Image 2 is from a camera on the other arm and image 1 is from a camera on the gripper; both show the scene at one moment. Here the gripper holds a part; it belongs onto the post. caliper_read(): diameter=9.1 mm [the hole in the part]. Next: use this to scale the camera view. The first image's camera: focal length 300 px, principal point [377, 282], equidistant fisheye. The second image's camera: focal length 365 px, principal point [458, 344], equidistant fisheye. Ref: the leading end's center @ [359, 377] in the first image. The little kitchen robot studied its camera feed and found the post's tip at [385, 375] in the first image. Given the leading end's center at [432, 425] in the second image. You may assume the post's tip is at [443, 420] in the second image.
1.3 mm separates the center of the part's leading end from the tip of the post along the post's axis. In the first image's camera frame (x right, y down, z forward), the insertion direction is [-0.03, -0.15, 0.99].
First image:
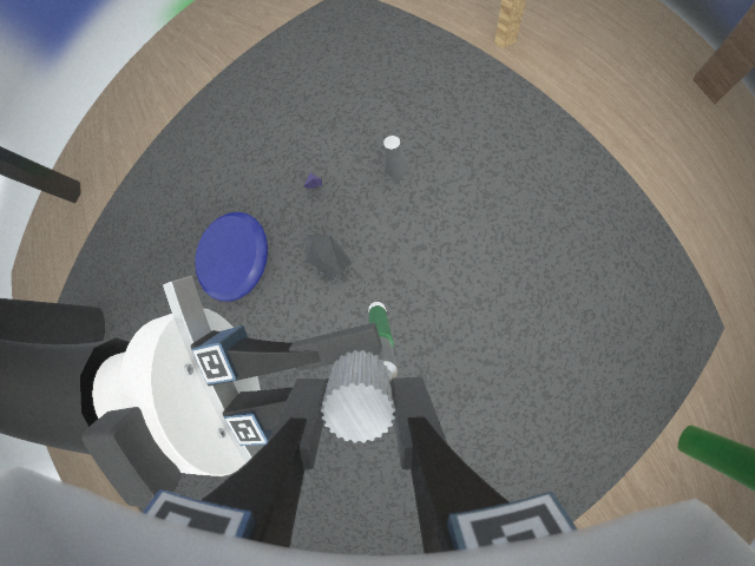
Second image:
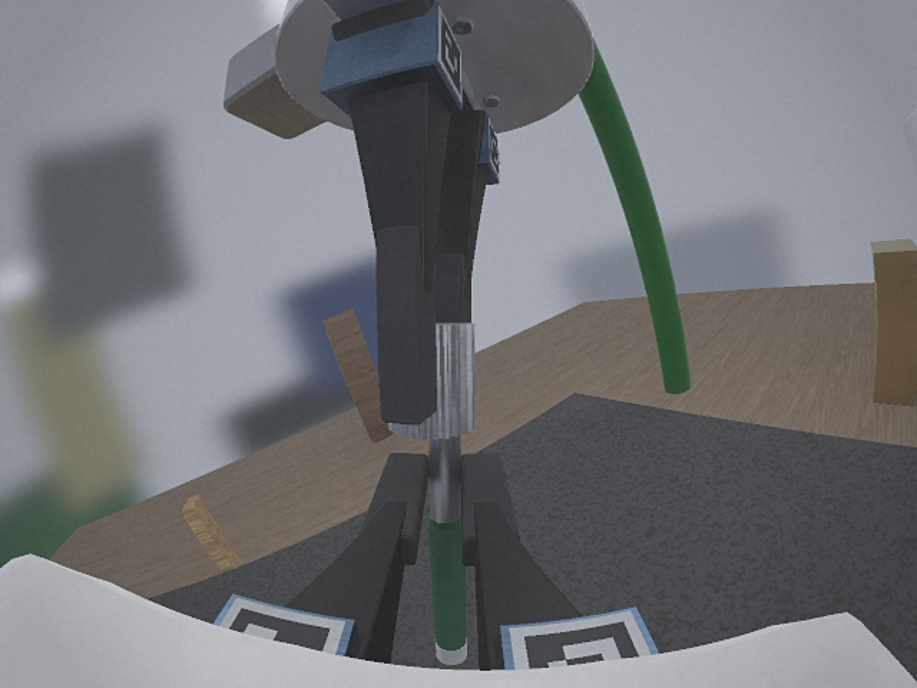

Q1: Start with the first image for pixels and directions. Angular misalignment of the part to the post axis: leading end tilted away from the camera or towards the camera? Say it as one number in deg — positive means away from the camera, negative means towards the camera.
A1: 0
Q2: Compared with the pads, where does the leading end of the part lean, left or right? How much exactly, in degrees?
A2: 0 degrees
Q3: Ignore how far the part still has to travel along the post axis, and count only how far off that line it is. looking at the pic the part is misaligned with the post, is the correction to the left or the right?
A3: to the right
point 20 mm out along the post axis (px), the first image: [389, 404]
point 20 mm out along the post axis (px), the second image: [441, 343]
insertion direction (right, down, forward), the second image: [0.01, 1.00, 0.08]
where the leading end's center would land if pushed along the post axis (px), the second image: [432, 430]
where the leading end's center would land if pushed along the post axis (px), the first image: [359, 375]
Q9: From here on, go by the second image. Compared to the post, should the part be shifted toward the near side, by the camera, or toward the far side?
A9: Toward the far side, 8 mm.
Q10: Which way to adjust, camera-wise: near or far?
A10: Far.
